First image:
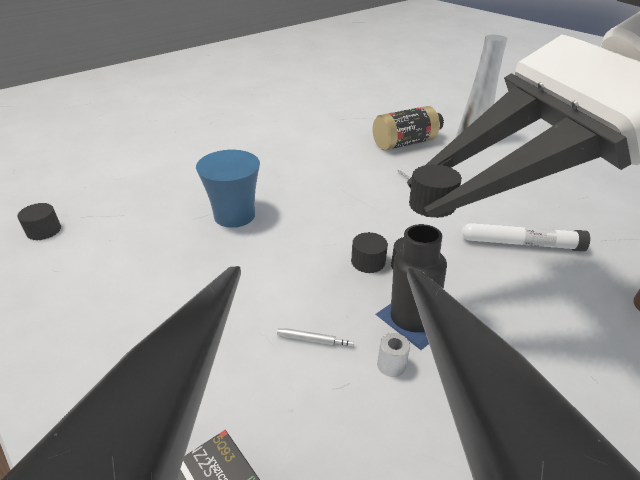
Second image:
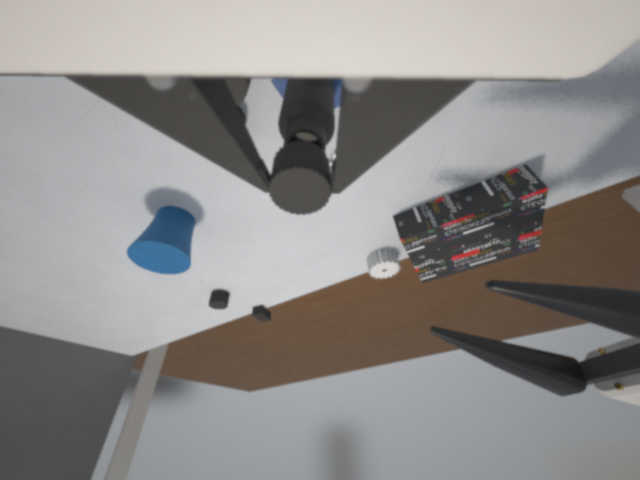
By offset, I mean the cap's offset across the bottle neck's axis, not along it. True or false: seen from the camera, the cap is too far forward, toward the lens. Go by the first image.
False

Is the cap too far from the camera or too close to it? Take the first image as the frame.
Too far from the camera, by 1.7 mm.

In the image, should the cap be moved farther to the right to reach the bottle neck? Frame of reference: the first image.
No

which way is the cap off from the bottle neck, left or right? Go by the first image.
right
